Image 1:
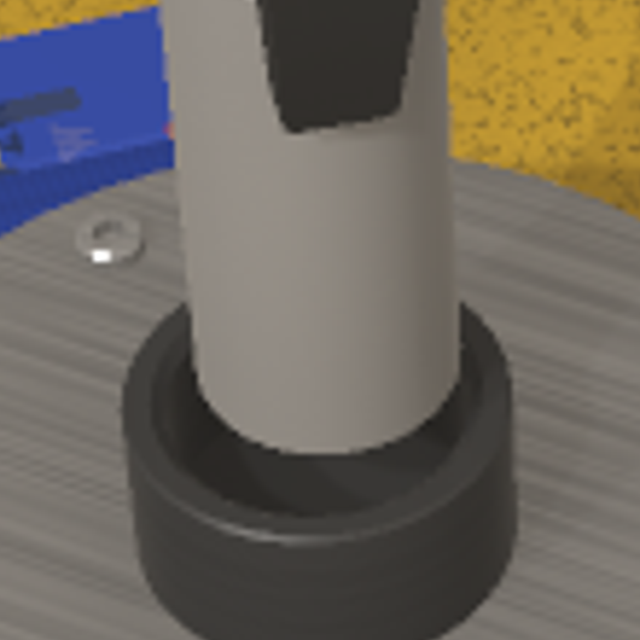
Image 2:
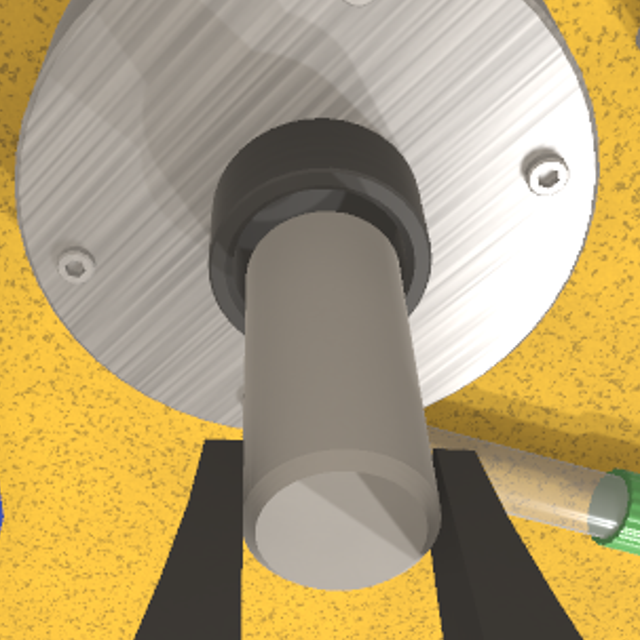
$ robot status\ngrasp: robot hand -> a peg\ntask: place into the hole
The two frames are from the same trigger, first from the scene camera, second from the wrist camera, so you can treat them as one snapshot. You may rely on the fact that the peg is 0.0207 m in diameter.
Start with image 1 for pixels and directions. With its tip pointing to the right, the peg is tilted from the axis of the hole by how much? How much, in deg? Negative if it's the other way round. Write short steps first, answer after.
Tip at (329, 371)
20 mm back along its center line: (315, 186)
If it were straight, that would be at (316, 186)
The difference has a component of 0.1 px to the left
At about 13.3 px/mm, that's 0.1 / 13.3 = 0.0 mm
Its rear end leans asin(0.0 / 20) = 0° that way
So: 0
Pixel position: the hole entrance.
(316, 394)
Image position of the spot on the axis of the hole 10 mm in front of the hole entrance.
(309, 304)
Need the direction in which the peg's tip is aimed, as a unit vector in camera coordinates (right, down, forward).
[0.06, 0.67, 0.74]
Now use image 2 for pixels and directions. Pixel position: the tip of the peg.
(322, 272)
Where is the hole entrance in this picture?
(319, 270)
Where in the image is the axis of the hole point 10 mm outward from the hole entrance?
(322, 311)
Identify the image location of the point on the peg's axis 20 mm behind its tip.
(328, 361)
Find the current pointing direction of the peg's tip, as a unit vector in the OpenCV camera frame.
[0.04, -0.65, 0.75]
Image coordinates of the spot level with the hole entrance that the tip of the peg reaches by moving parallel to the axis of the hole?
(321, 263)
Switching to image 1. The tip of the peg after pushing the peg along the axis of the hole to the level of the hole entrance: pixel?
(331, 393)
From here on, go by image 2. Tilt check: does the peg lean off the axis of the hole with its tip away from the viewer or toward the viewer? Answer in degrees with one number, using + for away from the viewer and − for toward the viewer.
0
